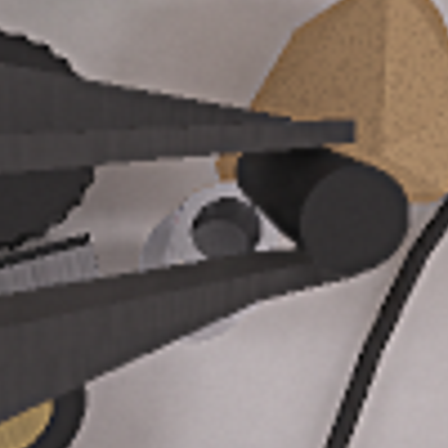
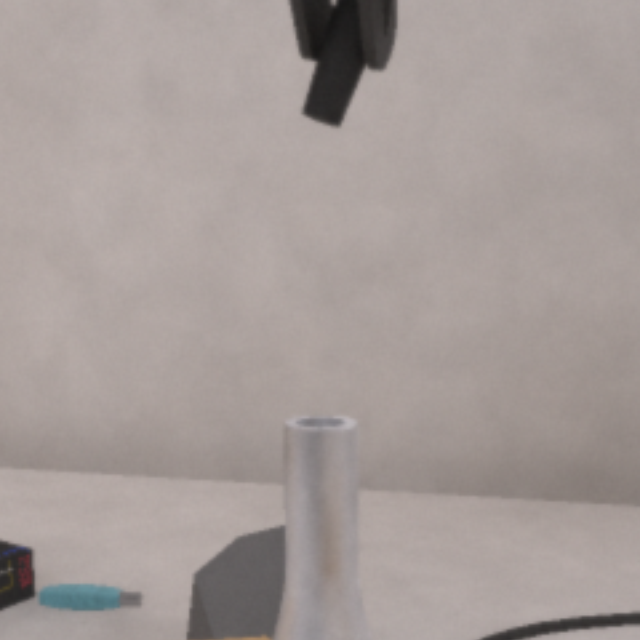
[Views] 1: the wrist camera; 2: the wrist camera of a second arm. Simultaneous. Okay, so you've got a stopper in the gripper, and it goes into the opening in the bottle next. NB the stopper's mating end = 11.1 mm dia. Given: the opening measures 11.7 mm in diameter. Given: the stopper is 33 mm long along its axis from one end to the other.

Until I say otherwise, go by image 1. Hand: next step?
Tilt the stopper's back end 12° left and 17° up in the image, pivoting on its tip. Move the stopper 1.6 mm left. Then guide it straight in.
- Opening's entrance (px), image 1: [227, 230]
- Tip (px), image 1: [273, 169]
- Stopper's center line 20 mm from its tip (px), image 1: [319, 197]
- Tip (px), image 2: [320, 119]
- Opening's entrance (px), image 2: [320, 422]
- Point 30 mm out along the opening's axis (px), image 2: [319, 293]
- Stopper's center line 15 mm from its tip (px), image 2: [344, 54]
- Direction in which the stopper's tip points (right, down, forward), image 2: [-0.34, 0.93, 0.12]
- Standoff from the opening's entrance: 68.8 mm
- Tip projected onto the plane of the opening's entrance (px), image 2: [323, 420]
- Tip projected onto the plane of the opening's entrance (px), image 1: [237, 230]
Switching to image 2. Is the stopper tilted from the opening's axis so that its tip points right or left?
Left
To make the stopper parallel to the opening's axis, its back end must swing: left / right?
Left
